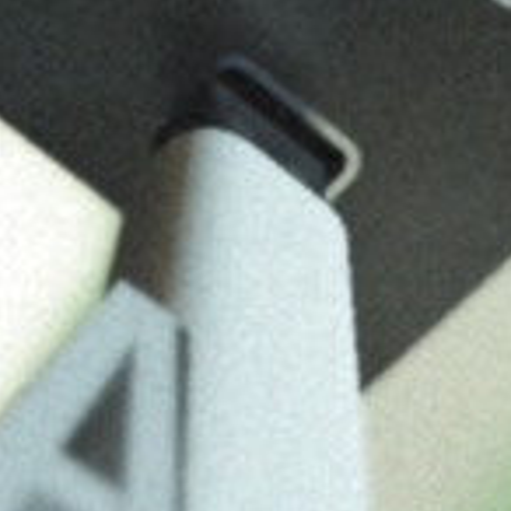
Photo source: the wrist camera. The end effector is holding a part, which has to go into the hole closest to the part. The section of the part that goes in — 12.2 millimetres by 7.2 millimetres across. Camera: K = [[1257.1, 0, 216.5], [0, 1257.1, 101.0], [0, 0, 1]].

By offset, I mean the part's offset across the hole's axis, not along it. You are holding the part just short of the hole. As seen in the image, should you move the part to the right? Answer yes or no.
Yes
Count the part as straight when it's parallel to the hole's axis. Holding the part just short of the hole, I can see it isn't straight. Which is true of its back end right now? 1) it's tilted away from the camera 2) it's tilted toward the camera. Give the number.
1
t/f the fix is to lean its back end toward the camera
true
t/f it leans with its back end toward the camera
false
